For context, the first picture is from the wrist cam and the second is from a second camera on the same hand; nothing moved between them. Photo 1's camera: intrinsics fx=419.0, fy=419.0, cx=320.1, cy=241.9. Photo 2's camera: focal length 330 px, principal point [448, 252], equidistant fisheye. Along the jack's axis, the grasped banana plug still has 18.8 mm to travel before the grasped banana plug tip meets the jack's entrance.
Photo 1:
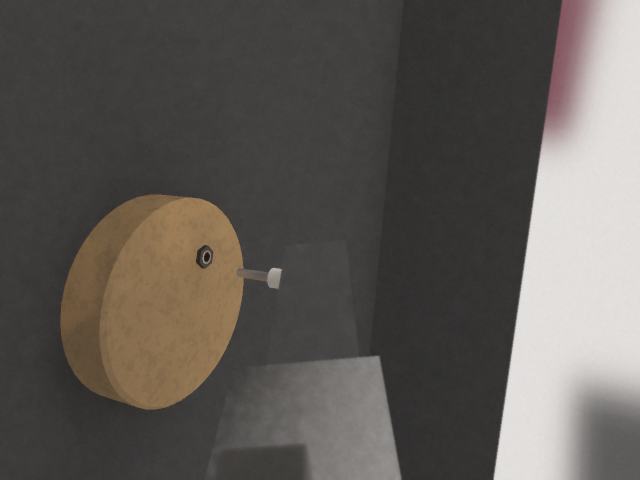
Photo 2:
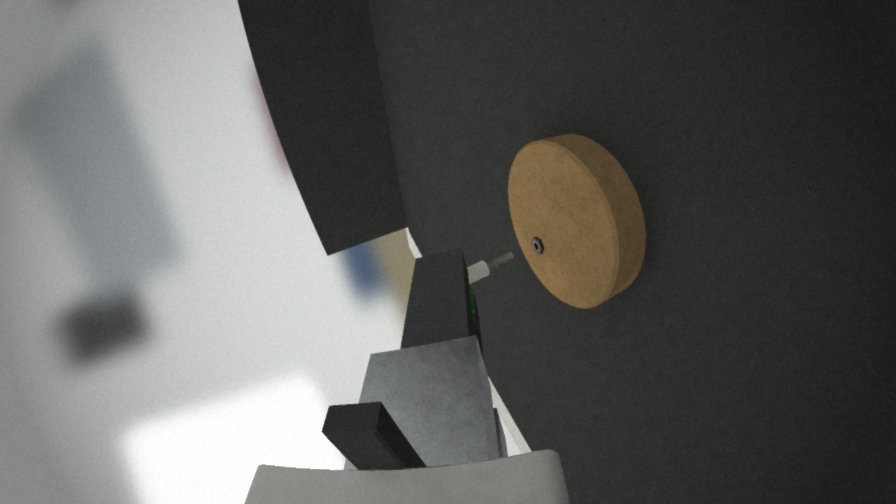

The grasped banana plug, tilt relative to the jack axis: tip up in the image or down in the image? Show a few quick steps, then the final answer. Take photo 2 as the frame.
Tip at [512, 254]
20 mm back along its center line: [482, 269]
If it were straight, that would be at [481, 267]
The difference has a component of 2.4 px down in the image
At about 1.84 px/mm, that's 2.4 / 1.84 = 1.3 mm
Its tail end leans asin(1.3 / 20) = 4° that way, so its tip points up in the image
Answer: up

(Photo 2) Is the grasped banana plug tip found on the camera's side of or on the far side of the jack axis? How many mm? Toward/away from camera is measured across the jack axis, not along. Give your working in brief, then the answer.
Photo 2: tip at [512, 254], jack at [536, 246]
Photo 1: tip at [238, 272], jack at [206, 257]
Let g be the gap along the axis, d the offset away from photo 2's camera, and s the offset downward in photo 2
s ≈ -0.7 mm
In photo 2 it looks 14.3 mm out along the axis: 0.88 g + 0.47 d = 14.3
In photo 1 it looks 4.6 mm across the axis (down is positive): -0.91 d - 0.41 s = 4.6
Solving: g = 18.8 mm, d = -4.7 mm
Answer: camera's side, 4.7 mm
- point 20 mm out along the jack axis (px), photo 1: [243, 262]
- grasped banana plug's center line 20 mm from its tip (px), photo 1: [276, 278]
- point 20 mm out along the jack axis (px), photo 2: [507, 257]
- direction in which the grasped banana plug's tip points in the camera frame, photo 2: [0.88, -0.39, 0.26]
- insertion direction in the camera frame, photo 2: [0.91, -0.34, 0.24]
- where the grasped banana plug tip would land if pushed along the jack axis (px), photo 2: [539, 243]
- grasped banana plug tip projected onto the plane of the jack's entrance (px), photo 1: [203, 266]
